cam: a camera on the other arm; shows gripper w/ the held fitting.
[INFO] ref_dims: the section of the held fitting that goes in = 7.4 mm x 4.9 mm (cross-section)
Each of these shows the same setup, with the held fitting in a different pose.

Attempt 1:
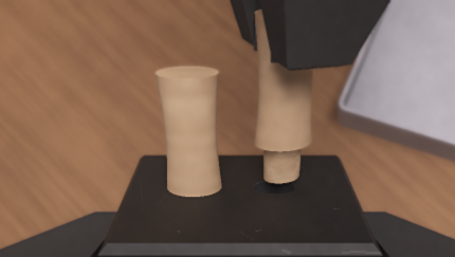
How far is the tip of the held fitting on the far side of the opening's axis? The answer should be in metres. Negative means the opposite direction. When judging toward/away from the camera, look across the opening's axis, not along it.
0.0003

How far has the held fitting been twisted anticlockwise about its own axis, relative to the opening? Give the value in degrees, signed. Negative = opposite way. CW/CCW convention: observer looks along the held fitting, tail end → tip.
14

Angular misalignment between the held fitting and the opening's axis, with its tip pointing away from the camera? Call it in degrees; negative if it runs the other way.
2

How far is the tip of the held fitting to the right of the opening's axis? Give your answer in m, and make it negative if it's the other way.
0.0013

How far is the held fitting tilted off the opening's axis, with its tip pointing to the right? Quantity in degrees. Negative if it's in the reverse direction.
1

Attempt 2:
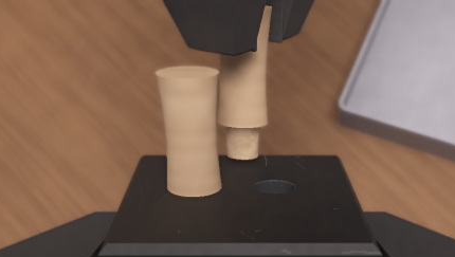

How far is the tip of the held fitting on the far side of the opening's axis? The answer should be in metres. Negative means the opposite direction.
0.0135

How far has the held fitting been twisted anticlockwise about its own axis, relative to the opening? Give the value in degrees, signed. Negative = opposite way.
-10

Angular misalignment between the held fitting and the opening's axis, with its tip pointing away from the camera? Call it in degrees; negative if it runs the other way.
-4

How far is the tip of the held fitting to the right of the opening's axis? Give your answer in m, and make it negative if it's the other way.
-0.0069

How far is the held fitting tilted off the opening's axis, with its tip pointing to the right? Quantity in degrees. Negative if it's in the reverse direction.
0

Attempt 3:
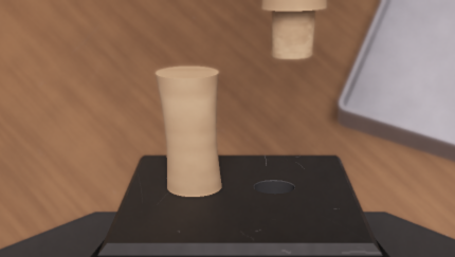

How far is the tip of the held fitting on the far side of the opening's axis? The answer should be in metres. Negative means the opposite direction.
0.0034

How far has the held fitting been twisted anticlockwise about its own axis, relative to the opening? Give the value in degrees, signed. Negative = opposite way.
6

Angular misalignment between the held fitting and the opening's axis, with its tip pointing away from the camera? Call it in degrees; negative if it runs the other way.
-2

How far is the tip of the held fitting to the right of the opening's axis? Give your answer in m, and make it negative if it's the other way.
0.0019

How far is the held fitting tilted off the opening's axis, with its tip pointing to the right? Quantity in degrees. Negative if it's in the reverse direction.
1

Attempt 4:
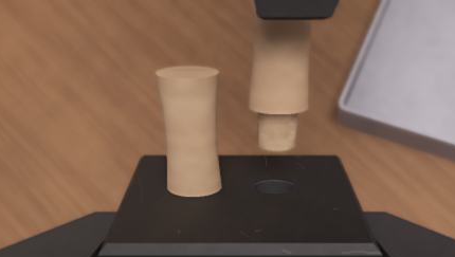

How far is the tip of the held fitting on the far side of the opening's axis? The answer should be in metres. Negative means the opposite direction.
0.0000

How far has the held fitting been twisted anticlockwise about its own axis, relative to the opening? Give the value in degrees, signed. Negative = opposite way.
0

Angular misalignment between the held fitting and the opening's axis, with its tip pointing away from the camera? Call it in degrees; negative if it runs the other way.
0

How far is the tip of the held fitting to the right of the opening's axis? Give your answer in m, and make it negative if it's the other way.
0.0000

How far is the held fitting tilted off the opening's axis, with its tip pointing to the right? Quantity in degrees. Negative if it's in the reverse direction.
0

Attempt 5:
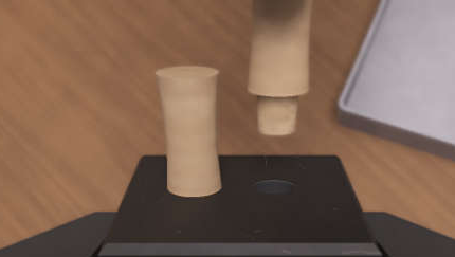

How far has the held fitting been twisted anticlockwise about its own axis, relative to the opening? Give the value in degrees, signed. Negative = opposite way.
0

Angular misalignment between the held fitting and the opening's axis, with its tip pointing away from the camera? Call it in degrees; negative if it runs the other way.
0

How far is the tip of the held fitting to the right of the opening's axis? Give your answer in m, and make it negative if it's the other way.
-0.0002

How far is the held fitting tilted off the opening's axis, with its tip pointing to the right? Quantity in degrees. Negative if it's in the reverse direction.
0

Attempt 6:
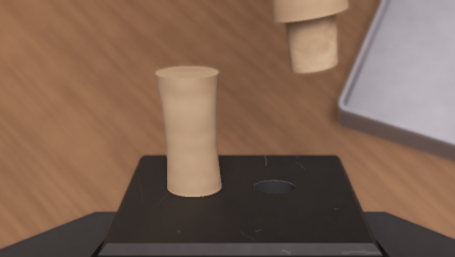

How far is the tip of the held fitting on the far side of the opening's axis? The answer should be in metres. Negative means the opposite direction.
-0.0080

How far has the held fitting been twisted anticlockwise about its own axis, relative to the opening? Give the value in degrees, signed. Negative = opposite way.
2

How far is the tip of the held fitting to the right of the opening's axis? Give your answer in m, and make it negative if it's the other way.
0.0055

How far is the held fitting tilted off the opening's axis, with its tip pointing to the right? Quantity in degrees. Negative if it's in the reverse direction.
10

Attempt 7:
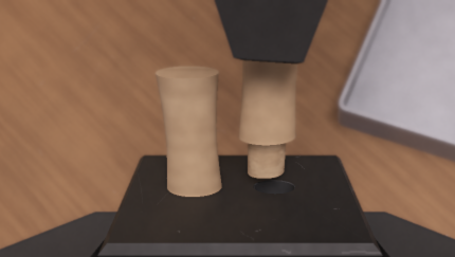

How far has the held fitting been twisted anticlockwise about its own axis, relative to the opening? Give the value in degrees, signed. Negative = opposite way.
12

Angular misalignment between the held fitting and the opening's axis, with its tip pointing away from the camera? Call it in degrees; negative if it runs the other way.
0

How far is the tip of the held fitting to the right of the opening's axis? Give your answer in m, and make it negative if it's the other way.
-0.0018

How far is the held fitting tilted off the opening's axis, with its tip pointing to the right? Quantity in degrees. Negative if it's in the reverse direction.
0

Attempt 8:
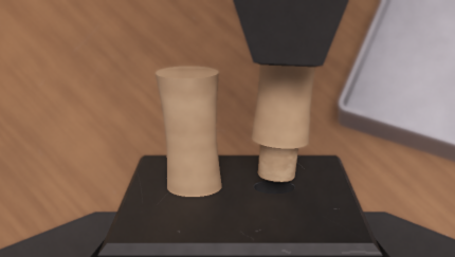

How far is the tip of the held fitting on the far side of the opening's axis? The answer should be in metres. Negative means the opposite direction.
0.0001

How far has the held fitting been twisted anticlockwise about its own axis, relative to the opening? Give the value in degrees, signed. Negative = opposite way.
-10

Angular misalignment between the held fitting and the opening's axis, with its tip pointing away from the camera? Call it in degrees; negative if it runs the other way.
-1

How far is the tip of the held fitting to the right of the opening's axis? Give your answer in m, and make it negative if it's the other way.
0.0002

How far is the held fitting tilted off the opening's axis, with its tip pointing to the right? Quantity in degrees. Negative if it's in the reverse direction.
-3
